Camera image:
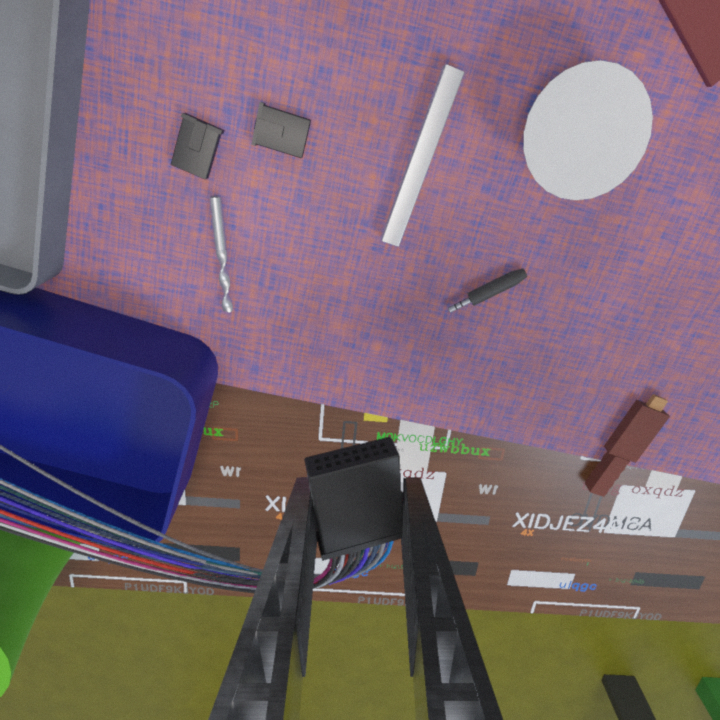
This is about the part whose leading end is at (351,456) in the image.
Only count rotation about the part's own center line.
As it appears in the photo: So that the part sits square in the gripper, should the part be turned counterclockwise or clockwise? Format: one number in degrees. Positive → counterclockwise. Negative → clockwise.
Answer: -15.4

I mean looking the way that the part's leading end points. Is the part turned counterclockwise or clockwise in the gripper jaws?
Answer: clockwise

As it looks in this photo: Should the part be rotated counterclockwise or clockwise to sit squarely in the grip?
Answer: clockwise
